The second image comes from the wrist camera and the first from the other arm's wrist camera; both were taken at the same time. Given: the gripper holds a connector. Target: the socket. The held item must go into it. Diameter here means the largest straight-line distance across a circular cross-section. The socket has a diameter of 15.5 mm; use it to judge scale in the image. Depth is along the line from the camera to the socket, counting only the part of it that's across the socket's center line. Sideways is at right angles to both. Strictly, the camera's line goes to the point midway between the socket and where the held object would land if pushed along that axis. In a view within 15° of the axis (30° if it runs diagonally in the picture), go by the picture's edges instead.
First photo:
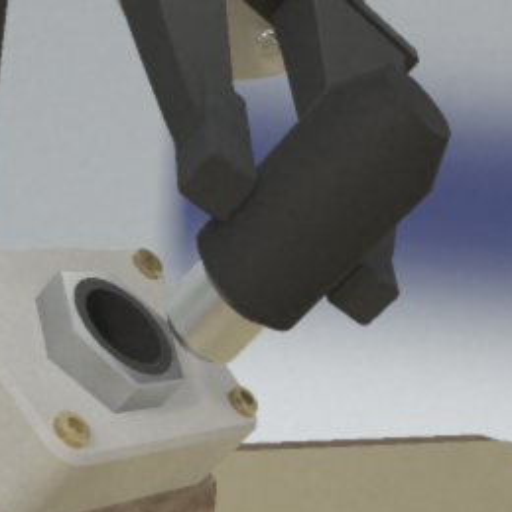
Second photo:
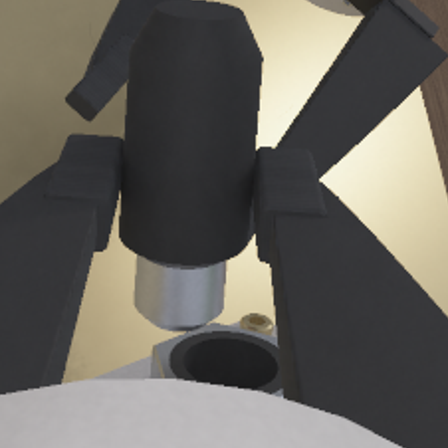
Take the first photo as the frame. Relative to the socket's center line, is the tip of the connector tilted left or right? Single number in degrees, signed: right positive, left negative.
0
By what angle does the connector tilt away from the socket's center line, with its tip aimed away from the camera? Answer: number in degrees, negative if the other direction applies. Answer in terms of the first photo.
-1
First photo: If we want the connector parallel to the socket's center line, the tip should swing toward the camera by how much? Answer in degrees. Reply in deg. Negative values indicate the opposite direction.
-1
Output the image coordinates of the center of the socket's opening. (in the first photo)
(123, 326)
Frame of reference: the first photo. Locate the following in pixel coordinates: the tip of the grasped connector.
(192, 336)
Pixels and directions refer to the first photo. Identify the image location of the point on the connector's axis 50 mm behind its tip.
(410, 107)
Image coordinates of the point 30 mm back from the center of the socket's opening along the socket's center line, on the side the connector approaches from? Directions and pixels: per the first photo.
(240, 195)
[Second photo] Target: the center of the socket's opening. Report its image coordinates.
(230, 363)
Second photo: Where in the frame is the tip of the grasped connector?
(177, 315)
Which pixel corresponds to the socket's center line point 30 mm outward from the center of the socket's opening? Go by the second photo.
(246, 188)
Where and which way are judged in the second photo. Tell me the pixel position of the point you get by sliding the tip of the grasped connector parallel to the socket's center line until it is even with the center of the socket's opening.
(174, 351)
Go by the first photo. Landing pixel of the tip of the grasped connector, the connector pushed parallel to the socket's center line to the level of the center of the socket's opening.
(168, 362)
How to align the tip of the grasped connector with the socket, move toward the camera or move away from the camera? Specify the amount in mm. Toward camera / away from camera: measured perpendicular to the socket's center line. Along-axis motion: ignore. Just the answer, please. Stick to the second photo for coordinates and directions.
toward, 2 mm
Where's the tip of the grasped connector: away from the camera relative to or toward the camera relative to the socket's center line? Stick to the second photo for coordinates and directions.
away
